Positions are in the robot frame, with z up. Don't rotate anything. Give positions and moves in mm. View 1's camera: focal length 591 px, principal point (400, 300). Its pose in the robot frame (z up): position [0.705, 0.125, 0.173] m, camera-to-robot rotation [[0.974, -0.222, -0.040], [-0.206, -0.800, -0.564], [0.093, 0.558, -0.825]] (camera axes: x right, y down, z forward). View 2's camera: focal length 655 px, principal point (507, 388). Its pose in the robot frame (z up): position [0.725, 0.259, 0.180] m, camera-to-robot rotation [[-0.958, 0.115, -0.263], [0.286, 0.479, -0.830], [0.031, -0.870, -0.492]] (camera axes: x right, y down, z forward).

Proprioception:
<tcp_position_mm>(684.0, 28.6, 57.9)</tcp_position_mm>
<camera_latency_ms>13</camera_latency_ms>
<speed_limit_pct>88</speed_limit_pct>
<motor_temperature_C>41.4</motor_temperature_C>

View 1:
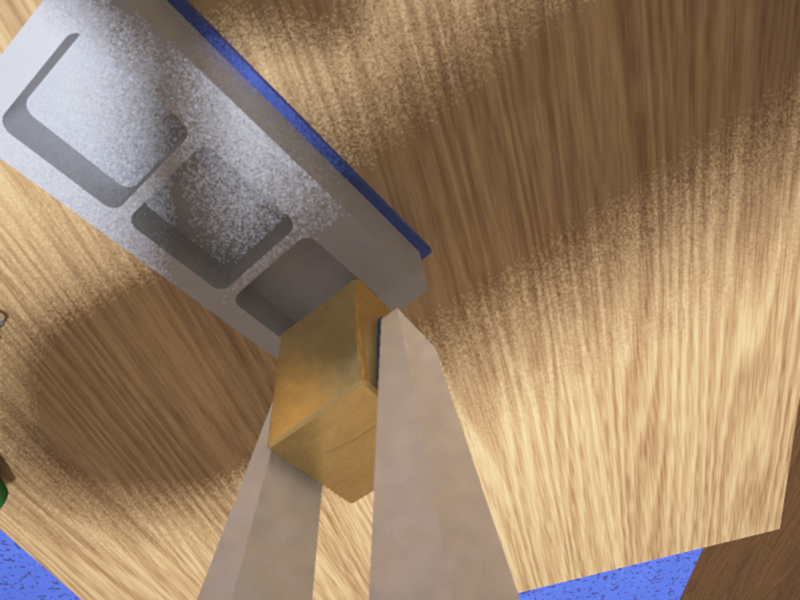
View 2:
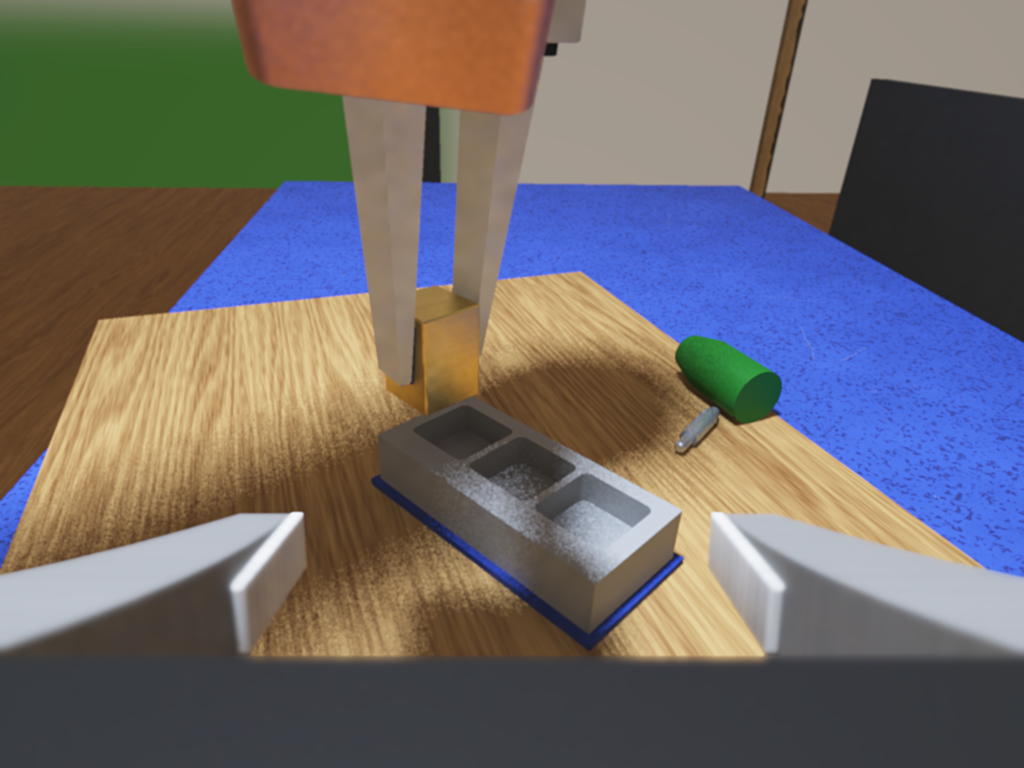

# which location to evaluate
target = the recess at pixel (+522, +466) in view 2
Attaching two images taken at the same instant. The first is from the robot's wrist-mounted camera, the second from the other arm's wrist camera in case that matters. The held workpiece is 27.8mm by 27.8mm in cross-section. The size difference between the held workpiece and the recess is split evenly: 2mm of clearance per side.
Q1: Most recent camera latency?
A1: 13 ms
